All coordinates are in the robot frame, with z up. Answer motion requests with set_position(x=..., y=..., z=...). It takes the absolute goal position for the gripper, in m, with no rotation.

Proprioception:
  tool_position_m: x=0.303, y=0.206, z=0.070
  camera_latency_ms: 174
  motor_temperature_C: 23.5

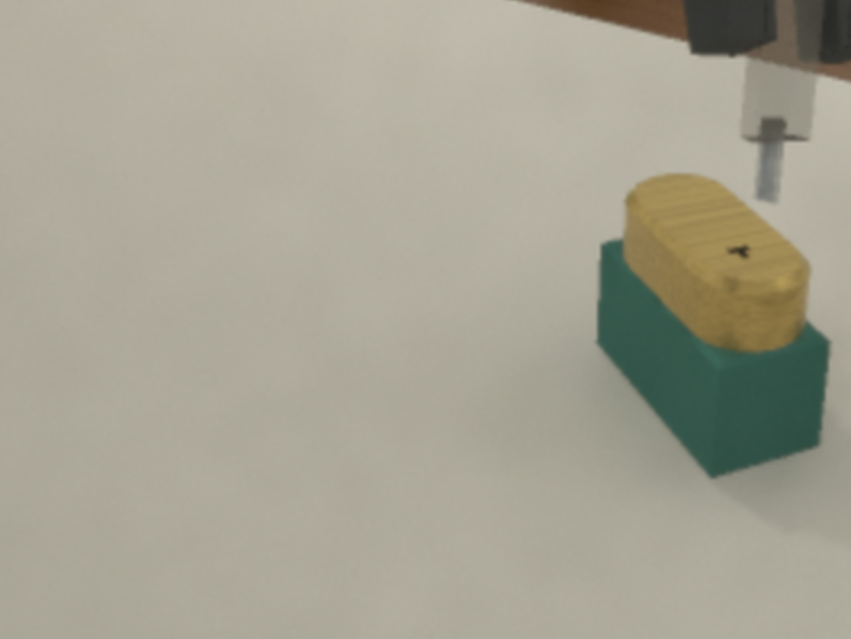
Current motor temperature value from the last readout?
23.5 C
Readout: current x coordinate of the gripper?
0.303 m
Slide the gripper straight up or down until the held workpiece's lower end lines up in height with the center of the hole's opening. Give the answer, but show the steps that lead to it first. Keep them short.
Now at x=0.303, y=0.206, z=0.070
Move by x=0.000, y=0.000, z=-0.012
x: 0.303 + 0.000 = 0.303
y: 0.206 + 0.000 = 0.206
z: 0.070 - 0.012 = 0.058
=> set_position(x=0.303, y=0.206, z=0.058)
